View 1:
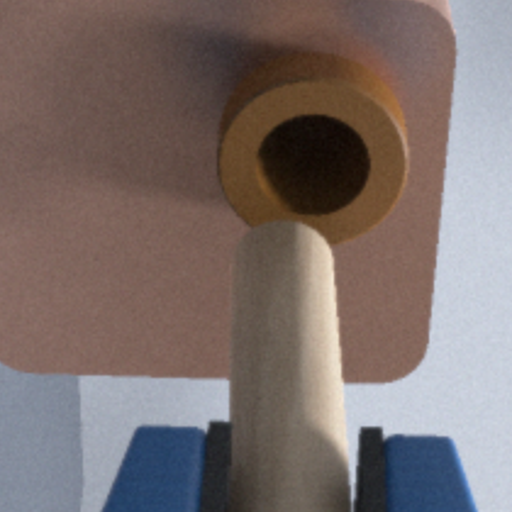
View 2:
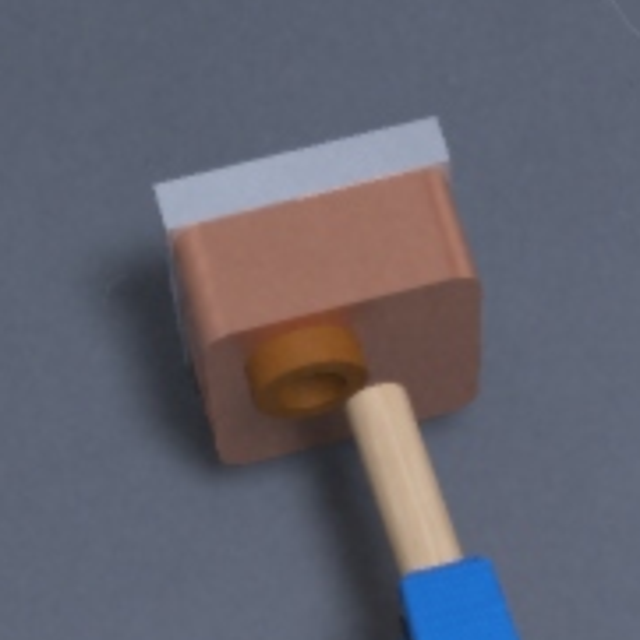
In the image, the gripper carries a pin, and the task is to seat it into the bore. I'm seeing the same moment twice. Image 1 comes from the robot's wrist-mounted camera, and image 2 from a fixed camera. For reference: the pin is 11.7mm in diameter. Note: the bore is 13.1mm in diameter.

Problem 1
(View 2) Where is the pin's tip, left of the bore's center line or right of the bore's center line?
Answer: right
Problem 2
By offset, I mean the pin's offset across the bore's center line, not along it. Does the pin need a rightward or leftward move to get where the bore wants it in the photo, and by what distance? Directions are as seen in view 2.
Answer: Leftward, 10.7 mm
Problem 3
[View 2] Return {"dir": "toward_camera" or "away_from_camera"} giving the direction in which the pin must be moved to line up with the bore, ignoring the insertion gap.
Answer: {"dir": "toward_camera"}
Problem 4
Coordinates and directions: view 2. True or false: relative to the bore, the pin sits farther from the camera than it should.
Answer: True
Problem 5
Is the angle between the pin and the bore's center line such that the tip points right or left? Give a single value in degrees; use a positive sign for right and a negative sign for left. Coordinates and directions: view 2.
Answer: -2
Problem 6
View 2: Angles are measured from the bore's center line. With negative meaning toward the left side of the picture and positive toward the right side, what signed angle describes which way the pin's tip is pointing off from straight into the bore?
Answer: -2°
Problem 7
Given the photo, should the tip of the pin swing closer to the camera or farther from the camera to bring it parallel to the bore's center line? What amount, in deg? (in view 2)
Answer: closer, 1°
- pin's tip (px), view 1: (281, 264)
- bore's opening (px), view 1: (313, 165)
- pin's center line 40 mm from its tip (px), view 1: (289, 483)
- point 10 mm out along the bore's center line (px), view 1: (313, 206)
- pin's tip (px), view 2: (375, 400)
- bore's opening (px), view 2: (312, 390)
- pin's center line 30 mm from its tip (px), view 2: (423, 540)
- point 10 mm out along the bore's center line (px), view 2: (325, 437)
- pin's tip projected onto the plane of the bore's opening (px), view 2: (370, 383)
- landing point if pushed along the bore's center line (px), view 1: (282, 248)
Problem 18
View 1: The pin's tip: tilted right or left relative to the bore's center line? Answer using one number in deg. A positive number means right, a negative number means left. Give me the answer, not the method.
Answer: -1
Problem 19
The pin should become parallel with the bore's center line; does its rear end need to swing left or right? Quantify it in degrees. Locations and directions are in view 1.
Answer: left, 1°
